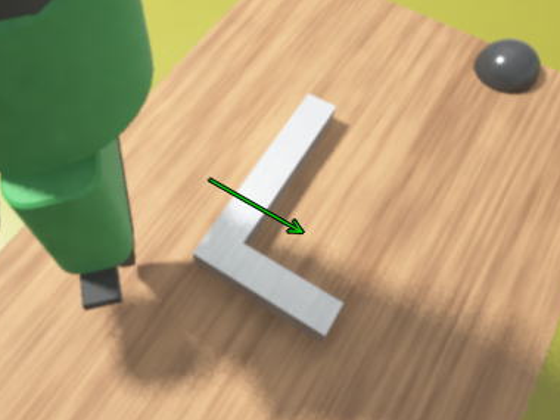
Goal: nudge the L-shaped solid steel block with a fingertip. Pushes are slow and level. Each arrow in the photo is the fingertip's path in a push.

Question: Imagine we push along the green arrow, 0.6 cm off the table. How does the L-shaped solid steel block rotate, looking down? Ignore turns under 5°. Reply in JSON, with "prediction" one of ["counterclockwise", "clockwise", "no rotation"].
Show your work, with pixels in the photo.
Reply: The push goes from (210, 180) to (301, 231).
In the photo, it goes mostly right.
The center of mass is at (272, 214).
The push's line passes through the center of mass.
Pushing right, through the center of mass, slides it with almost no turn.
Answer: {"prediction": "no rotation"}
